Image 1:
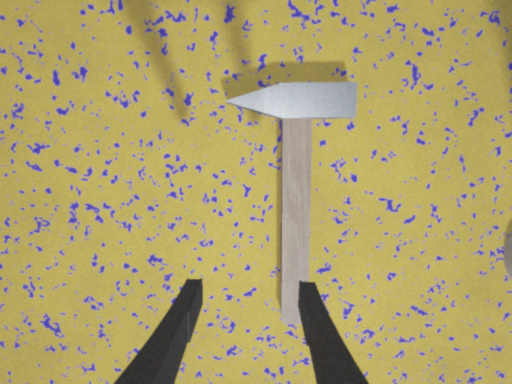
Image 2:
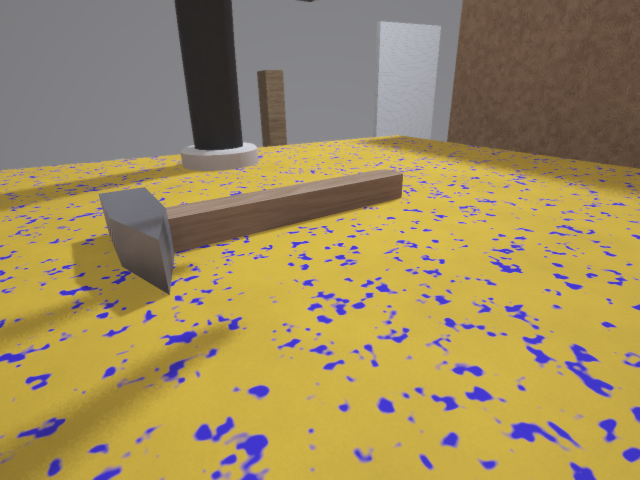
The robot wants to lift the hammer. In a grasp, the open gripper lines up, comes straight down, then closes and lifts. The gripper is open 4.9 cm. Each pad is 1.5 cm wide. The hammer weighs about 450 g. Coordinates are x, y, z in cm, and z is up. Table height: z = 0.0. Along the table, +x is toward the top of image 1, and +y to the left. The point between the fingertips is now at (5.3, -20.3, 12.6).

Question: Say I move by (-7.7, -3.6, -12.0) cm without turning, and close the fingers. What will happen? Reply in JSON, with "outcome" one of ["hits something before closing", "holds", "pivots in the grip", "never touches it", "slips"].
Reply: {"outcome": "pivots in the grip"}

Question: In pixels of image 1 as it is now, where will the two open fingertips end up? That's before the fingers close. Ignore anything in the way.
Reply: (267, 307) and (320, 308)

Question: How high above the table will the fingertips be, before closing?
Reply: 0.6 cm

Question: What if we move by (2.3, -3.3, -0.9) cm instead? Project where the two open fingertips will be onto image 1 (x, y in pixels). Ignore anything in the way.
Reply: (267, 242) and (360, 244)

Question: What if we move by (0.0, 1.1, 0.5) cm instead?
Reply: (178, 295) and (277, 298)

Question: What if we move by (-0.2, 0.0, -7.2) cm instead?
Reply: (220, 246) and (287, 248)

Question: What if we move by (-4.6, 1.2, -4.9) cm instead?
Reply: (199, 319) and (271, 321)

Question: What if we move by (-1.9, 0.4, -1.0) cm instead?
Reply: (200, 314) and (289, 316)

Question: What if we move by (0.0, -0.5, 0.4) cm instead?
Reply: (210, 294) and (308, 297)

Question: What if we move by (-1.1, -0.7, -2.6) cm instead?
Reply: (223, 286) and (305, 288)

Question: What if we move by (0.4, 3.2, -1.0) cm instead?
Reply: (146, 274) and (236, 276)
